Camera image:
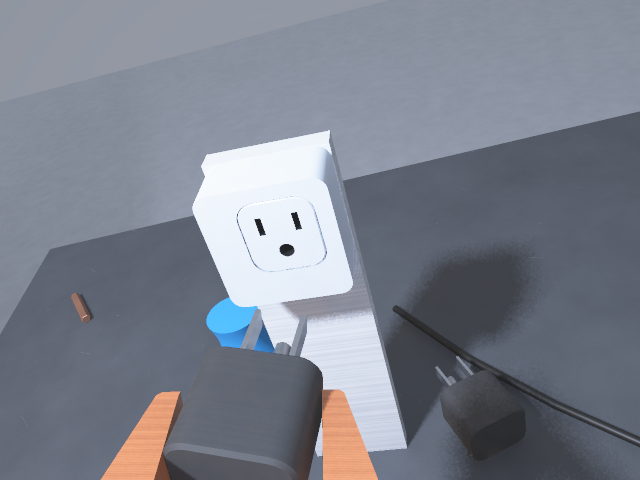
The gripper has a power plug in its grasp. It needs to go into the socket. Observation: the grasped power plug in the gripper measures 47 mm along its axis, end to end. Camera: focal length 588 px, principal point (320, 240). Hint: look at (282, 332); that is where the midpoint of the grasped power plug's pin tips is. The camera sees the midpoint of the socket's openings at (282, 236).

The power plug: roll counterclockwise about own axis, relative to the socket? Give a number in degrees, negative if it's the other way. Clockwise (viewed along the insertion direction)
-13

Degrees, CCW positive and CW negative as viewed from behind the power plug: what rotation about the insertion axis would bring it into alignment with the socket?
13°

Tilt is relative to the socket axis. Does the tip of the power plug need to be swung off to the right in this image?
No.

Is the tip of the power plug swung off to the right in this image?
Yes.

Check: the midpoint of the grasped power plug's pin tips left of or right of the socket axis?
Right

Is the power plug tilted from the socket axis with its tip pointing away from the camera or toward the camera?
Toward

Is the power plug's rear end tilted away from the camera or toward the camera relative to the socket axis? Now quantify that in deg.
Away, 3°
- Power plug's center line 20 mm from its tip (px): (264, 389)
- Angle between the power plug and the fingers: 12°
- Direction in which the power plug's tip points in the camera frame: [0.19, -0.60, 0.78]
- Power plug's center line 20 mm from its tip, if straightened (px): (273, 388)
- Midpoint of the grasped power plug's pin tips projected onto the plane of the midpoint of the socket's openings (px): (297, 240)
